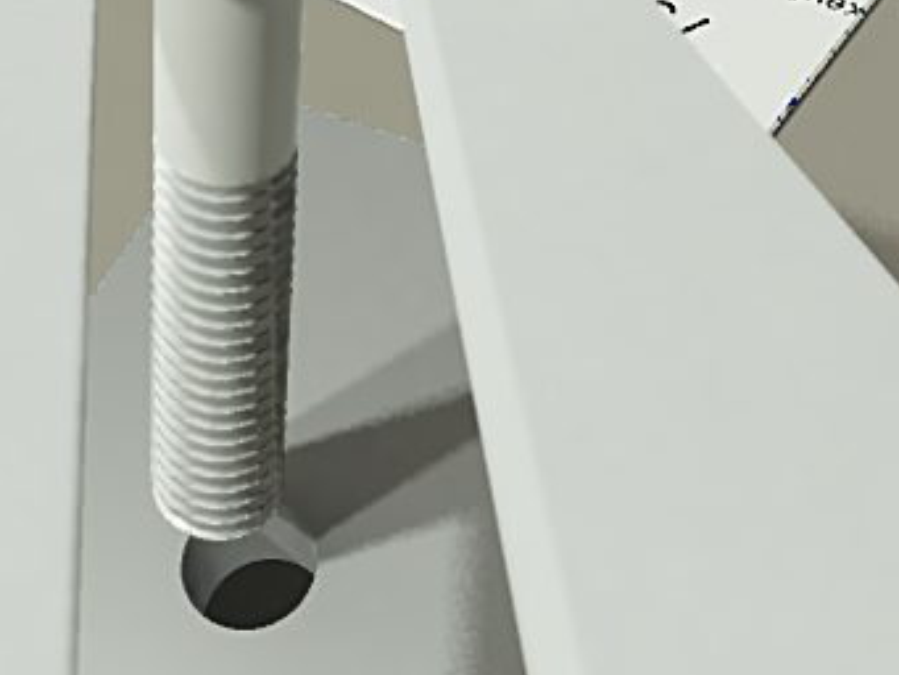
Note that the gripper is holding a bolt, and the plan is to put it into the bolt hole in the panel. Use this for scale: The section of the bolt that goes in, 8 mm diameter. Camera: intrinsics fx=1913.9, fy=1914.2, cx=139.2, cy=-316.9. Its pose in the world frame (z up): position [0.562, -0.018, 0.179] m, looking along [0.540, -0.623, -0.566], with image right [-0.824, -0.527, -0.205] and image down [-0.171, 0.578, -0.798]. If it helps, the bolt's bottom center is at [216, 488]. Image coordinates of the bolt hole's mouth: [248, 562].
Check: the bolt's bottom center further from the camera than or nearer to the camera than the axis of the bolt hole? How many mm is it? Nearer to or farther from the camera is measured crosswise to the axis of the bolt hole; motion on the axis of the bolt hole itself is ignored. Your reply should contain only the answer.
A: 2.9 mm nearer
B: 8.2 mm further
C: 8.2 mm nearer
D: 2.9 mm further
D
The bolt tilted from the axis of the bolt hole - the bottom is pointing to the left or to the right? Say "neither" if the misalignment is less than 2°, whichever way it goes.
left
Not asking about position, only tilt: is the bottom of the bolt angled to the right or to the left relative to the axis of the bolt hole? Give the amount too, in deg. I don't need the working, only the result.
left, 13.5°
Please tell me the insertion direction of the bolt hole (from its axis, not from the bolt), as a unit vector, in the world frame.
[0.00, 0.00, -1.00]
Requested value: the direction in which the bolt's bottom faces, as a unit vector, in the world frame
[0.09, 0.23, -0.97]
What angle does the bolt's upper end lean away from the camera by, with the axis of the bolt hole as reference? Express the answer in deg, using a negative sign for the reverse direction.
+5.3
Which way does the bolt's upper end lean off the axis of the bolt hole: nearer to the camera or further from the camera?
further
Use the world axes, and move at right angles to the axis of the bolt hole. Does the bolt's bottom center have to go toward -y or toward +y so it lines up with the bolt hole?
+y
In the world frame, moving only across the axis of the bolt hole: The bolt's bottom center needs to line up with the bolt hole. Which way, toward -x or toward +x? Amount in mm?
-x, 2.4 mm
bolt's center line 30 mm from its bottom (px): [226, 91]
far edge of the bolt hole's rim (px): [228, 502]
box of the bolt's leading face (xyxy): [153, 437, 280, 542]
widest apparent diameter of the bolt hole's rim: 139 px
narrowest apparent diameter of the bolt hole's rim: 129 px
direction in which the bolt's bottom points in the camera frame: [0.00, 0.89, 0.45]
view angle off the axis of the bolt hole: 31.0°
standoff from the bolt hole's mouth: 3.7 mm
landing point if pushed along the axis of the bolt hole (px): [227, 522]
